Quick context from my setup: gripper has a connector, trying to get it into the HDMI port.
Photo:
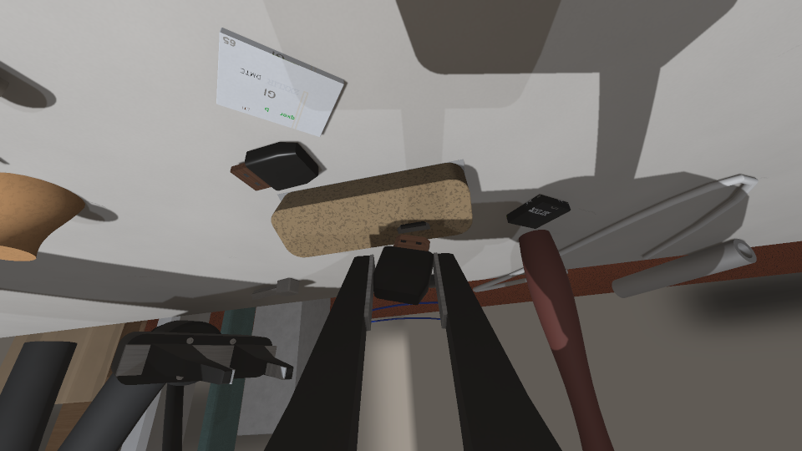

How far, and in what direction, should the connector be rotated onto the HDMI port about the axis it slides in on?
11 degrees counterclockwise
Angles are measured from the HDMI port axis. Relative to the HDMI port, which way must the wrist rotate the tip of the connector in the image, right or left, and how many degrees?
Left, 12 degrees
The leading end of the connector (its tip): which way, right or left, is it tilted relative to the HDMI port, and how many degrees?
Right, 12°
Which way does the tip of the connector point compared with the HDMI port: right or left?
Right
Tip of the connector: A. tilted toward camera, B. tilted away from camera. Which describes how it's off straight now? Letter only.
A
